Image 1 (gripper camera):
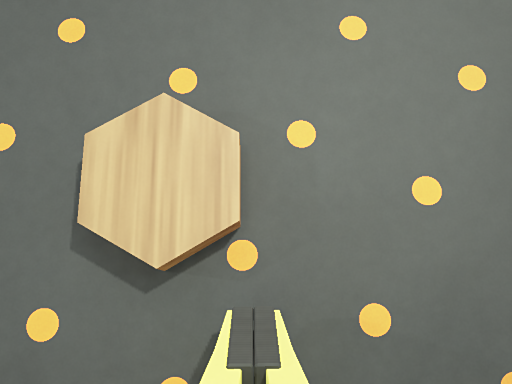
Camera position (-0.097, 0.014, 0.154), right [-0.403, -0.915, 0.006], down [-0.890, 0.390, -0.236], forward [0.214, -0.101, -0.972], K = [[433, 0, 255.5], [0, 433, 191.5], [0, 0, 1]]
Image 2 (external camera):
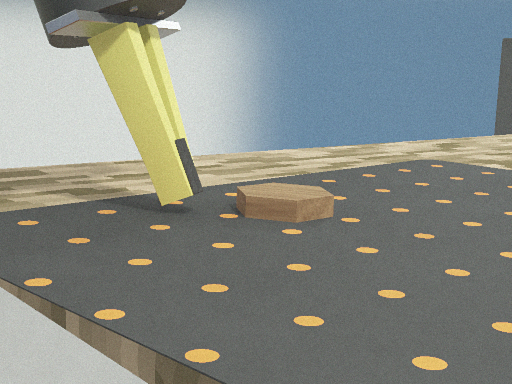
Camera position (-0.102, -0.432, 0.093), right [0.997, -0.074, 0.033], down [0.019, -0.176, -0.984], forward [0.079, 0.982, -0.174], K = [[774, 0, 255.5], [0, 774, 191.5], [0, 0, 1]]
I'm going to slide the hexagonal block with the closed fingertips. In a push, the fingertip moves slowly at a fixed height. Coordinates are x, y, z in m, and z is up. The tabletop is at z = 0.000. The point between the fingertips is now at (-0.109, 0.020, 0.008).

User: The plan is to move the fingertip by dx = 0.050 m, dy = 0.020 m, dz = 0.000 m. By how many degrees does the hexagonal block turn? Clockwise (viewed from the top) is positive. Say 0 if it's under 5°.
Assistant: 31
